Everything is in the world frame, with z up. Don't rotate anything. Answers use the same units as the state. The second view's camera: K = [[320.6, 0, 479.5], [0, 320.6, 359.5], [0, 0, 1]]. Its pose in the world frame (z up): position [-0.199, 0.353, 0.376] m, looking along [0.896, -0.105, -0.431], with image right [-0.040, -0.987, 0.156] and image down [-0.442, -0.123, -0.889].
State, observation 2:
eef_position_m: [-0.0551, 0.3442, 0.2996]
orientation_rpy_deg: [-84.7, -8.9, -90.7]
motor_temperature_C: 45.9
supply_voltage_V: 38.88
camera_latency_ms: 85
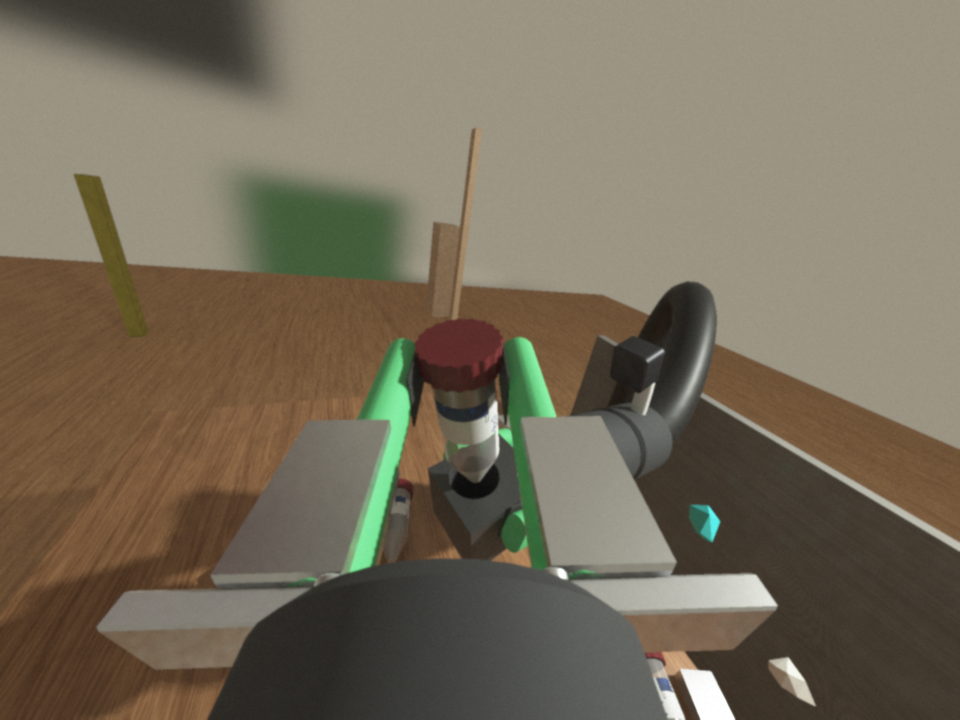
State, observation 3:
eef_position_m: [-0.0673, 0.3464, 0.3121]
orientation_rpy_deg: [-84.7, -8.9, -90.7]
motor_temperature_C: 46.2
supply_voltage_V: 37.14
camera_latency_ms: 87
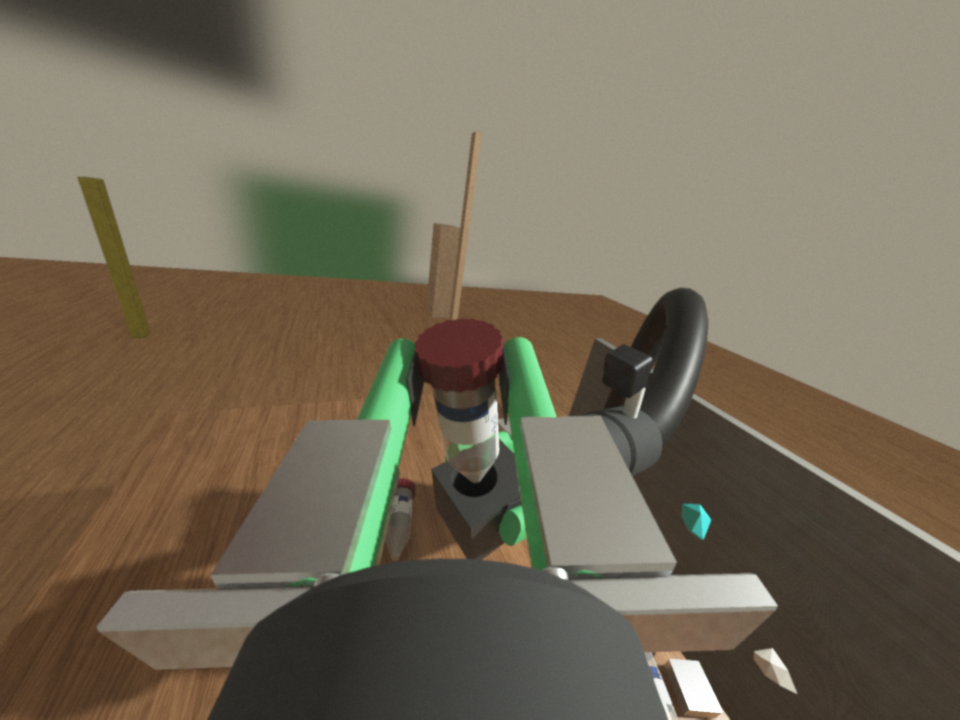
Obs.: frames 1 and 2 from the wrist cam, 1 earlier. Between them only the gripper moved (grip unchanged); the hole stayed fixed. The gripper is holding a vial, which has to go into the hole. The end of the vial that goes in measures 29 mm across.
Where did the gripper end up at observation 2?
[-0.0551, 0.3442, 0.2996]
